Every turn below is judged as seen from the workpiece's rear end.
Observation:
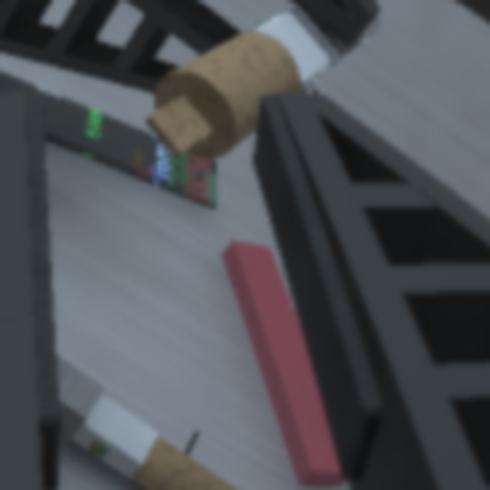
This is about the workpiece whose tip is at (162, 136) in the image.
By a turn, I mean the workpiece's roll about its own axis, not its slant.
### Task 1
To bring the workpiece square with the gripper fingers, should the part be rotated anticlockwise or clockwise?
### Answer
Clockwise
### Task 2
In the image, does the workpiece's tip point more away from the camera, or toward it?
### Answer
Toward
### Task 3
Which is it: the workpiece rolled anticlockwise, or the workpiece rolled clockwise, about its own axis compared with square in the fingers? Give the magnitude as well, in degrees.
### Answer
Anticlockwise, 12°
